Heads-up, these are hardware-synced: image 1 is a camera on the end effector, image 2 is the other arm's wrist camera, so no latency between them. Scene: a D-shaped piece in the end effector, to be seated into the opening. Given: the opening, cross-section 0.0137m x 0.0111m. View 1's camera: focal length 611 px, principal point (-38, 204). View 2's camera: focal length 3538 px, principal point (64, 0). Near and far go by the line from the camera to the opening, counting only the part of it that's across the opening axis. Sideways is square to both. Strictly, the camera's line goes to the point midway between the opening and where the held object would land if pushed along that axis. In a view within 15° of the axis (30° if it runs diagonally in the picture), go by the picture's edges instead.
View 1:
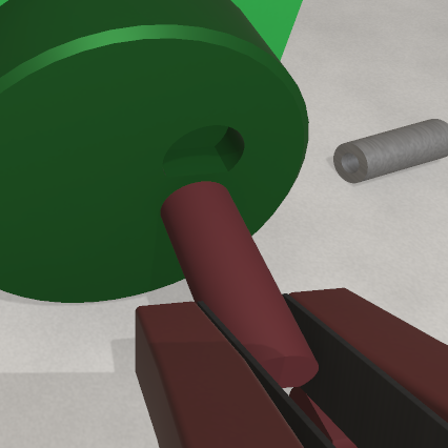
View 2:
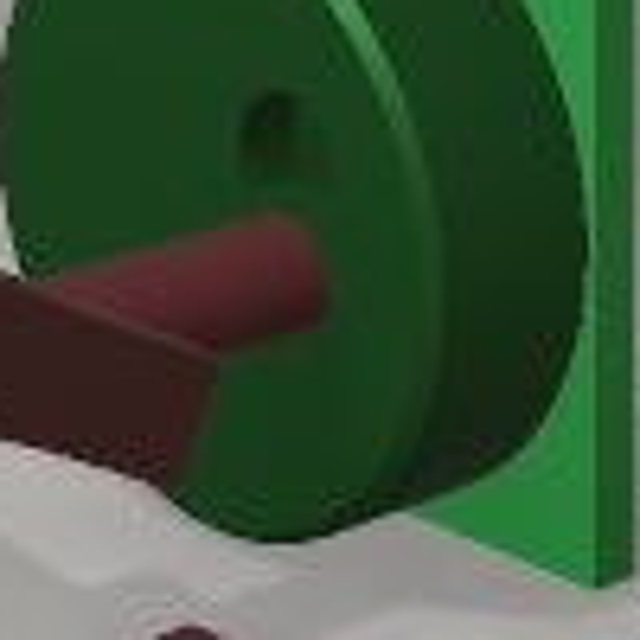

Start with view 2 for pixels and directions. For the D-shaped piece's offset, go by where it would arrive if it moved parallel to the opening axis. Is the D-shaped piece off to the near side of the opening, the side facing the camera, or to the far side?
far

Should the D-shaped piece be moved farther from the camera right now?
No

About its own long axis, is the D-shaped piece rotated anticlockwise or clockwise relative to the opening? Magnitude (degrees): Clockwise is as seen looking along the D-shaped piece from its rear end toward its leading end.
0°

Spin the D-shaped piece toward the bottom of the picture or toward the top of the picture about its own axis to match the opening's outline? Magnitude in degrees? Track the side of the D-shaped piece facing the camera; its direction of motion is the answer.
0°

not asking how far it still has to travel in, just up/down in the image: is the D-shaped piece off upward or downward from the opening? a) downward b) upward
a

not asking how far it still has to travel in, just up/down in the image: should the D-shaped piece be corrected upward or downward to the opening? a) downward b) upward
b

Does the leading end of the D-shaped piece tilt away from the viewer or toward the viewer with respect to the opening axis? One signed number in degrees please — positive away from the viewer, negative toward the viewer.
0

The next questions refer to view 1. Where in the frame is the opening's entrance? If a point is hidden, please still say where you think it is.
(203, 156)

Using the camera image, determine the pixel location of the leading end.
(194, 205)

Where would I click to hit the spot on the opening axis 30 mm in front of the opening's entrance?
(277, 302)

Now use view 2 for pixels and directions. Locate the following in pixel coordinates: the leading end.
(284, 276)

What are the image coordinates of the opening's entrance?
(286, 161)

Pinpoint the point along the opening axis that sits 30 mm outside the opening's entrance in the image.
(33, 231)

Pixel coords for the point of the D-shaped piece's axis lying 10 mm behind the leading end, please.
(203, 300)

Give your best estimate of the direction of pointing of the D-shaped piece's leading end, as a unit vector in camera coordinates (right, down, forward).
[0.79, -0.19, 0.58]

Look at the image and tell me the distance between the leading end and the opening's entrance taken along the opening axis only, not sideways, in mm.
1.1

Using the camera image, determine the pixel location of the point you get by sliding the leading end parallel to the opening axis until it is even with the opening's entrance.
(293, 273)

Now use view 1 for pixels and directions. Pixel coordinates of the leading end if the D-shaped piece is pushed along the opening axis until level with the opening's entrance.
(192, 201)
